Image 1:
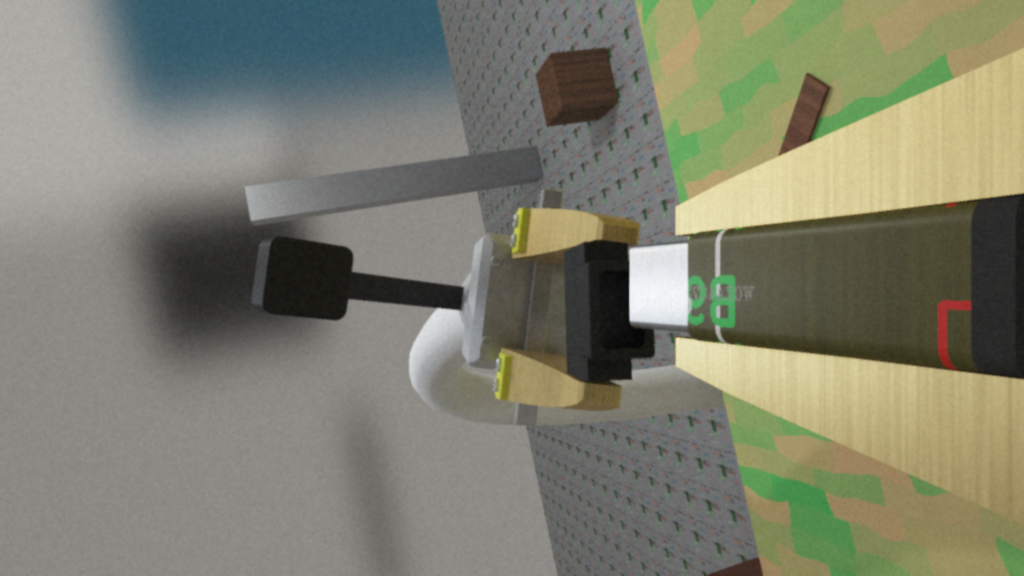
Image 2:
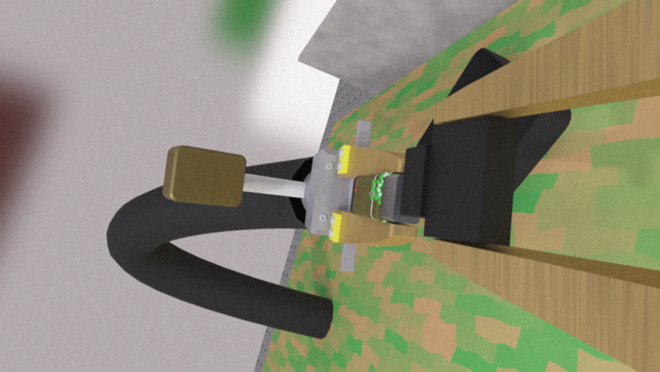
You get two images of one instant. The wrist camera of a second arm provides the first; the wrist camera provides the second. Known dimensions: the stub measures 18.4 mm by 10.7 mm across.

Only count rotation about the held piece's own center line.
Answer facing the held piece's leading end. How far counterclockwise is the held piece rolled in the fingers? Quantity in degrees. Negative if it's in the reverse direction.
7.8
